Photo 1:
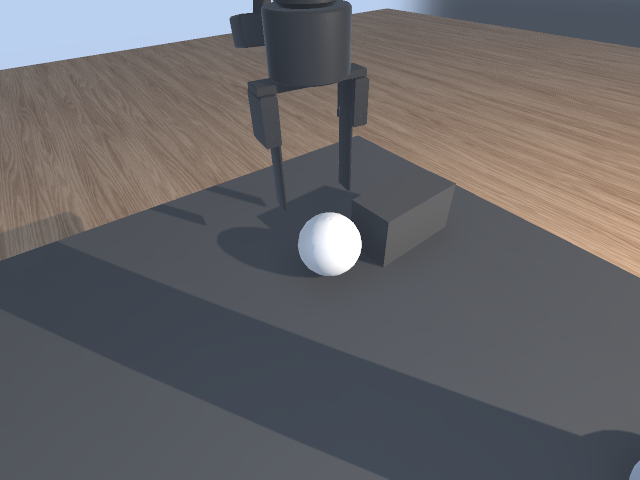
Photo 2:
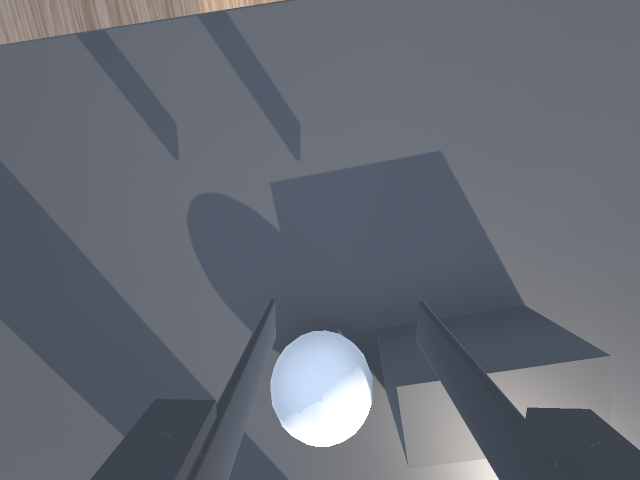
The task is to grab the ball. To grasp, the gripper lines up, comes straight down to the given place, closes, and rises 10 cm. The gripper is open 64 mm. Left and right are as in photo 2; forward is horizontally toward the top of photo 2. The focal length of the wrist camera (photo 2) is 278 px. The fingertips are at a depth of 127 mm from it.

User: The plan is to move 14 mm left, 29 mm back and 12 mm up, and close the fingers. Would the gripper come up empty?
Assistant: Yes.
